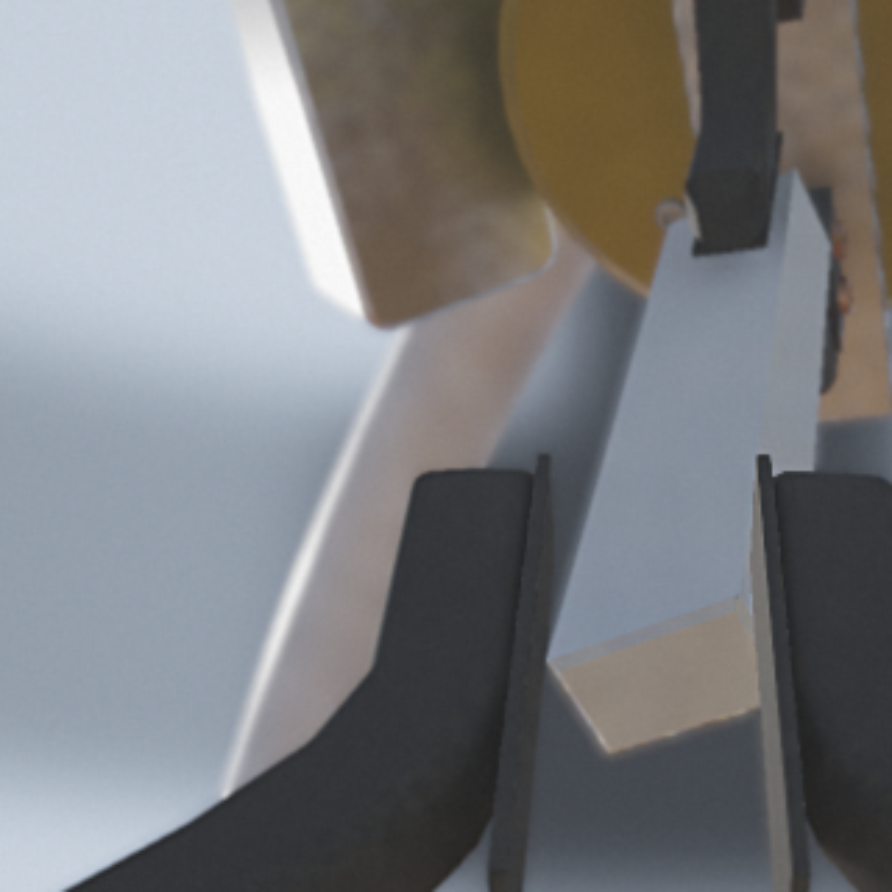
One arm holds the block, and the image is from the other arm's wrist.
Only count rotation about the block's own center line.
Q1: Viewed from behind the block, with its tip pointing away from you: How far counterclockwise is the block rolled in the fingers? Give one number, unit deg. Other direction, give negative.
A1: -17
